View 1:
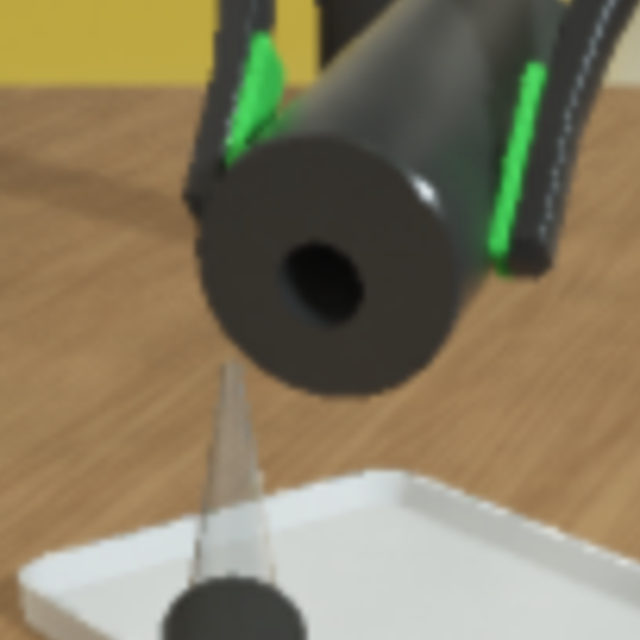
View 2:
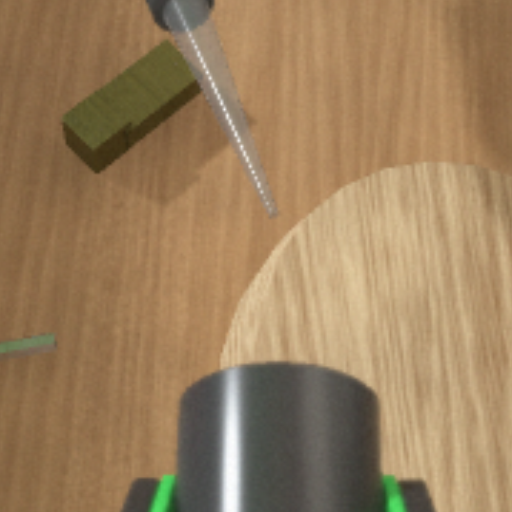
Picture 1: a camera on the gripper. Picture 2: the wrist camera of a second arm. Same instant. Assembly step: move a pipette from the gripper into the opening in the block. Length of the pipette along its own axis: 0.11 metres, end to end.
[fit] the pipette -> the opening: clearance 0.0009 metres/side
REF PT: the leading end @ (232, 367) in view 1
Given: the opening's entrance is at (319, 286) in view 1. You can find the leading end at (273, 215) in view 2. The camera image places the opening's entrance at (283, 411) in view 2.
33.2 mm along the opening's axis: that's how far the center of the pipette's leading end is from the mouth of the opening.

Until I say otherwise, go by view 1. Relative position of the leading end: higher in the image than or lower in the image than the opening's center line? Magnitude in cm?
0.5 cm higher
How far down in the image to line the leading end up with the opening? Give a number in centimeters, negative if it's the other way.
+0.5
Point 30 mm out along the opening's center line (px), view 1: (228, 398)
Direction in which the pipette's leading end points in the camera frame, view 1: [-0.04, -0.60, 0.80]
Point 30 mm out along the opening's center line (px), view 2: (283, 249)
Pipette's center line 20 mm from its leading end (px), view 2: (234, 124)
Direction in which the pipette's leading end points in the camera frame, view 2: [0.34, 0.88, -0.34]
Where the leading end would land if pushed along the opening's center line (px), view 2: (272, 397)
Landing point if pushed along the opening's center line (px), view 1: (334, 245)
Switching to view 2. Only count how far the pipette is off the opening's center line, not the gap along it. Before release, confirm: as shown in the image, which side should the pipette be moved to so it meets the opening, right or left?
Right
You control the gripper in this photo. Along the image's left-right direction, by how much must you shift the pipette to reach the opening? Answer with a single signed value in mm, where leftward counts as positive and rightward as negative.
-2 mm
